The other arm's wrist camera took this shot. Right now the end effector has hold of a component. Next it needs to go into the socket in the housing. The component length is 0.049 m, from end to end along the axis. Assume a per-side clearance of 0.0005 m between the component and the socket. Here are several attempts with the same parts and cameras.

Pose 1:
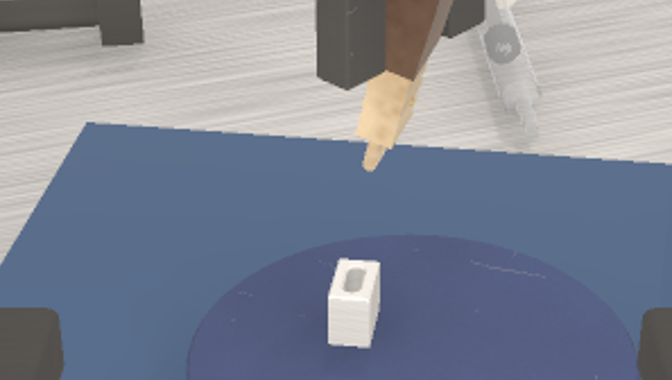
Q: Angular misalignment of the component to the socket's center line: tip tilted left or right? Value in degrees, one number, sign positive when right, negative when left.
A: -12

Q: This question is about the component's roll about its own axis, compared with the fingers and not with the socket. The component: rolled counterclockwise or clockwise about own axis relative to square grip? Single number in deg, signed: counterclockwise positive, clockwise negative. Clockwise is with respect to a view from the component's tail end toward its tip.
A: 23

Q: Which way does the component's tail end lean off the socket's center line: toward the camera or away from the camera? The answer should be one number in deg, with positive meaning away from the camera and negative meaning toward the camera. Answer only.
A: -10

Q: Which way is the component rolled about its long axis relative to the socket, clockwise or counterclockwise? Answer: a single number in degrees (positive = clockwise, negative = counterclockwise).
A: 11

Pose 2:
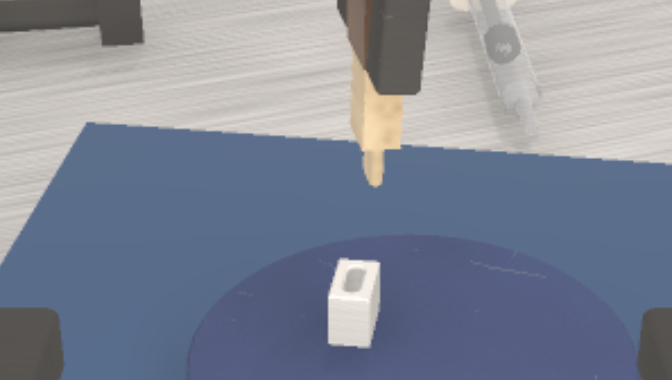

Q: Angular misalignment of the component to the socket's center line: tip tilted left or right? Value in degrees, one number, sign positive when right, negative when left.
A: -2

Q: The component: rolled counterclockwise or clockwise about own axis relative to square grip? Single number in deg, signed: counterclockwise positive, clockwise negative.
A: 0

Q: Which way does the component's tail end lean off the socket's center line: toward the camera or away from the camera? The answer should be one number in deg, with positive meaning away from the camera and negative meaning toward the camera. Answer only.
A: 3

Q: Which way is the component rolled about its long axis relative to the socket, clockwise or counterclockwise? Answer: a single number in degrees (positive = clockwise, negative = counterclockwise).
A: -20

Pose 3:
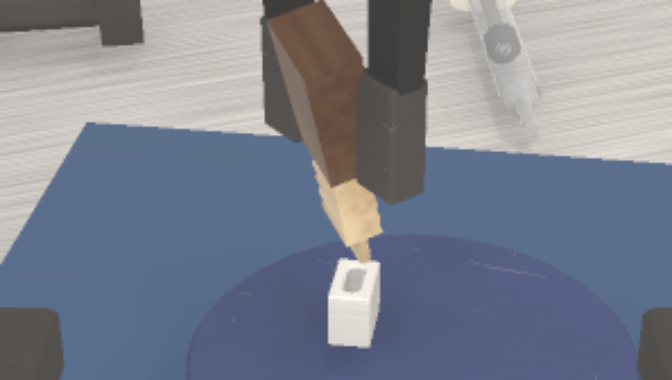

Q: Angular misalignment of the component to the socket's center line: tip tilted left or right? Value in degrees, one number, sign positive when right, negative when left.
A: 8

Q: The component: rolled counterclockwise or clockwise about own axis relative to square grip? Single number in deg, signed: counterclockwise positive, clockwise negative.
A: -17

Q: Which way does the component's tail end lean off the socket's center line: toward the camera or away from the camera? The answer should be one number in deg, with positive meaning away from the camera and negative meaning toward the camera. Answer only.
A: -13

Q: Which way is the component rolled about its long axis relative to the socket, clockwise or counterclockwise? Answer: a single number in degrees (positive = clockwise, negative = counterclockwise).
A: -30

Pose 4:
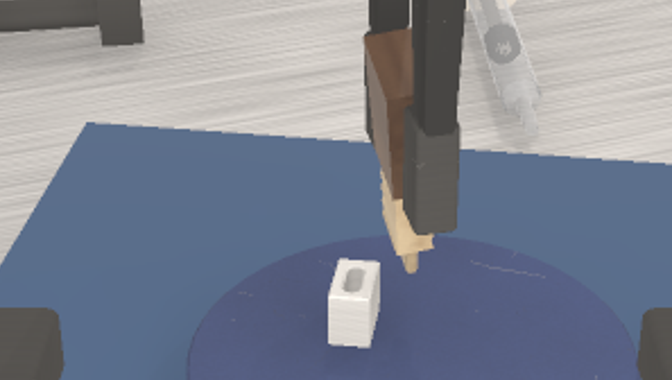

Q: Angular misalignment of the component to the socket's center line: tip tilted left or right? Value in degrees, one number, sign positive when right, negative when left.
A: 2

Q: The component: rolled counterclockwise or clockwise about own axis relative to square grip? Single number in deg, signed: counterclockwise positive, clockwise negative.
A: -1

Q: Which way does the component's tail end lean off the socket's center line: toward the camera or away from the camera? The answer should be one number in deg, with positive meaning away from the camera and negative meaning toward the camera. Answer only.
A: -14

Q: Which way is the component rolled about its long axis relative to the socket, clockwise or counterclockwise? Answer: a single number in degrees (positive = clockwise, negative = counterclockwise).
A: -22

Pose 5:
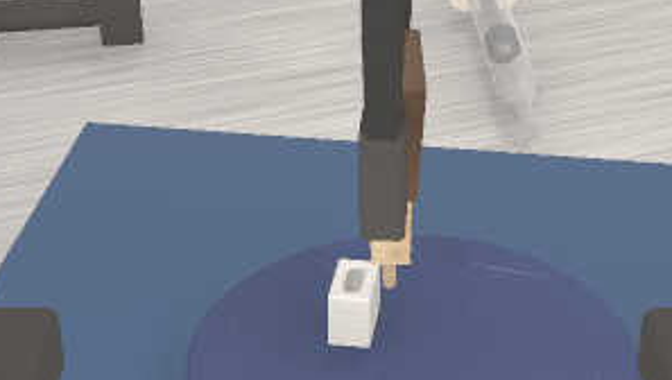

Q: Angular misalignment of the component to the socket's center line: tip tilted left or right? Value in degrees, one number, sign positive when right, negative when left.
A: 0

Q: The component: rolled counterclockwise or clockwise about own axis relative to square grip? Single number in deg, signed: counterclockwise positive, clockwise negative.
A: 7

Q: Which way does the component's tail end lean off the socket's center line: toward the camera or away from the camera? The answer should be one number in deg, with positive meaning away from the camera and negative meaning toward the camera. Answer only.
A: -10

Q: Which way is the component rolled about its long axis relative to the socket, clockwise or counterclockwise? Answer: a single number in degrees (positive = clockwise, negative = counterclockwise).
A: -11

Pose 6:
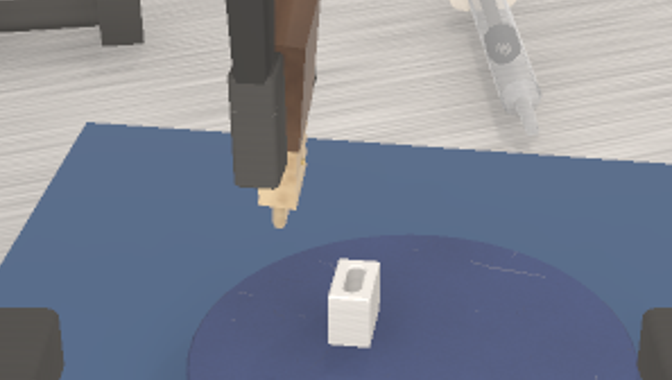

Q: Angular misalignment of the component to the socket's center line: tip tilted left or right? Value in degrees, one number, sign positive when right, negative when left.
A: -2

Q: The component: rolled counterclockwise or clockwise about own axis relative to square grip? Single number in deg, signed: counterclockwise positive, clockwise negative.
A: 1

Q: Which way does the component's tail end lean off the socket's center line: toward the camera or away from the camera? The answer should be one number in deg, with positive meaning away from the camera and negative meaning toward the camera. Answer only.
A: -16

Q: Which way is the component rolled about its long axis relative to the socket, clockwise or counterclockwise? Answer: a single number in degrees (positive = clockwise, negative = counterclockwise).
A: -1

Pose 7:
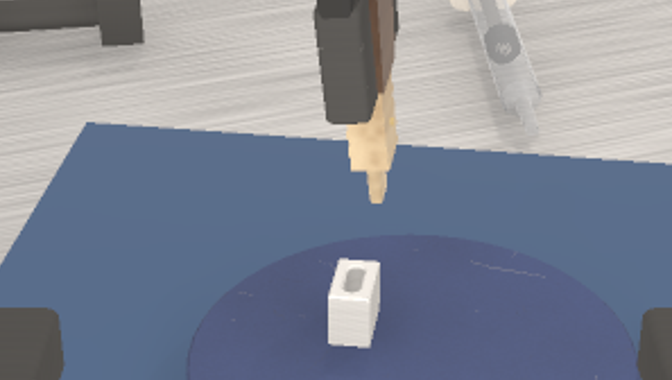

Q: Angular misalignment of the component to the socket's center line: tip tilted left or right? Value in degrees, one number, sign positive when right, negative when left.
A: 5

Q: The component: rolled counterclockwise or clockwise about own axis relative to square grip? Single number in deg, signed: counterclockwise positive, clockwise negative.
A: 0

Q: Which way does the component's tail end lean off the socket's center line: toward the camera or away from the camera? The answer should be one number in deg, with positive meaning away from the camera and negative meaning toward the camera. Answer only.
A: 0

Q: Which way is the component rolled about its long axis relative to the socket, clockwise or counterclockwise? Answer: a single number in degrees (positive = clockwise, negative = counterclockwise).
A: 0

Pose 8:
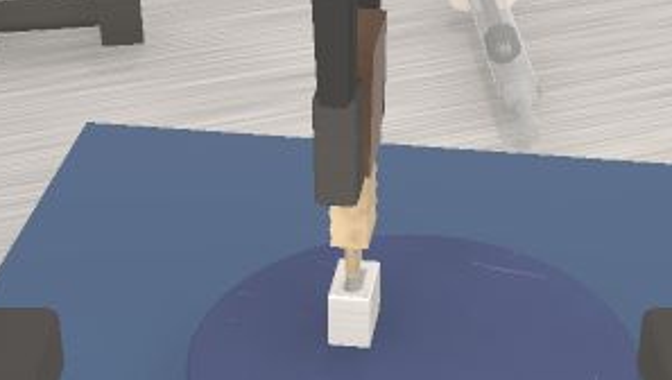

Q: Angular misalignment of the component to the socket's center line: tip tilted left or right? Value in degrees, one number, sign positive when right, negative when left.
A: 0

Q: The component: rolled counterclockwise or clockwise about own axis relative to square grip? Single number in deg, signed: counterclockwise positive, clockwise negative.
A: 0

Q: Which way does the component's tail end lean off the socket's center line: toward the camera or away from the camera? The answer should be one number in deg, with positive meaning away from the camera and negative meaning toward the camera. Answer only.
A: 0

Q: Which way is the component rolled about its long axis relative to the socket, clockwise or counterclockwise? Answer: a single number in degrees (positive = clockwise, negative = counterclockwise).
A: 0
